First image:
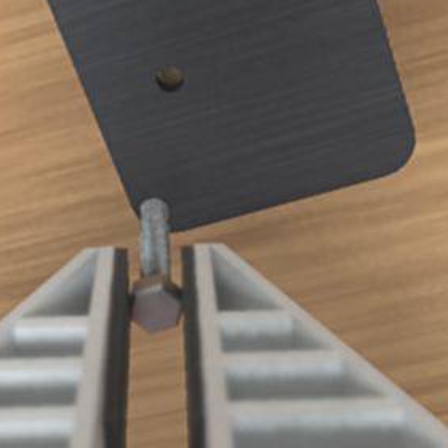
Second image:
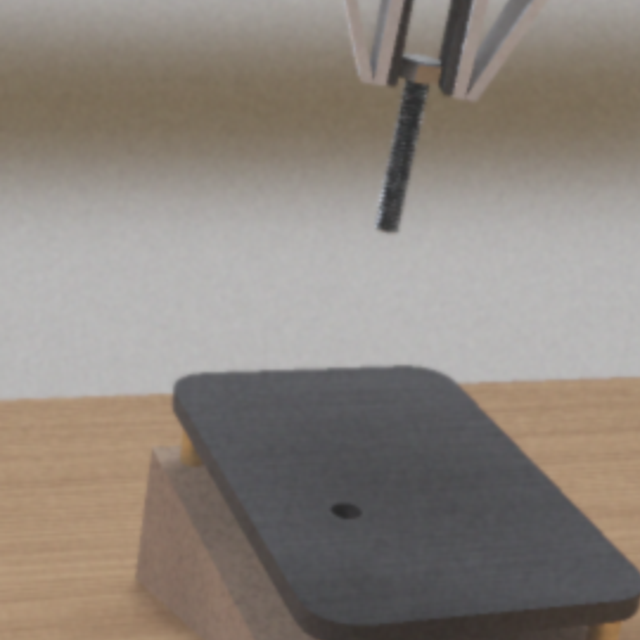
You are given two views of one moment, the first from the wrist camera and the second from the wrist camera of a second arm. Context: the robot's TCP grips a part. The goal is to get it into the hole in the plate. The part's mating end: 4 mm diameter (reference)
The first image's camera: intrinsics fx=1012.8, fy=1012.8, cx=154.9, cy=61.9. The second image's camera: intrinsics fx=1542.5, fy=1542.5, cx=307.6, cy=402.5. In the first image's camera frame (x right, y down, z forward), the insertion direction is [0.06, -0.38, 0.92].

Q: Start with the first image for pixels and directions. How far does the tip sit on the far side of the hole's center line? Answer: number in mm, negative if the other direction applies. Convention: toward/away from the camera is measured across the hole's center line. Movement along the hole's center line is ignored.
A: 0.0
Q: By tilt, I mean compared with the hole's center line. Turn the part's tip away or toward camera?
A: toward
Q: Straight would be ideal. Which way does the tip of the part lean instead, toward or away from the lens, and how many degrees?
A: Away from the lens, 3°
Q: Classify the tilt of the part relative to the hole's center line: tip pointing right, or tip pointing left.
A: Left
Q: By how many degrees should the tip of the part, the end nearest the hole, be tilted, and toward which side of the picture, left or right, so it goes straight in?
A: 4° to the right
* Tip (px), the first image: [154, 210]
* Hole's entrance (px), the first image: [170, 79]
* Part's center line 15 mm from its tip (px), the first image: [155, 264]
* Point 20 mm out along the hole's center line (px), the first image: [164, 126]
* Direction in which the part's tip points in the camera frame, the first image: [-0.01, -0.33, 0.94]
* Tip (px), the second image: [386, 229]
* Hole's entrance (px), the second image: [346, 511]
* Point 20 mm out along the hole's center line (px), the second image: [362, 399]
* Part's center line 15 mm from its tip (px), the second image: [406, 131]
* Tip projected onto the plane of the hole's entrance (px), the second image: [346, 511]
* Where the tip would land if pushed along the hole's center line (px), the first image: [170, 79]
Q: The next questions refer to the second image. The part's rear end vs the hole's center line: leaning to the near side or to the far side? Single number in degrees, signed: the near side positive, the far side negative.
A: -3
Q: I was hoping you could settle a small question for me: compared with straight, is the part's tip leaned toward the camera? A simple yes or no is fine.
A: Yes
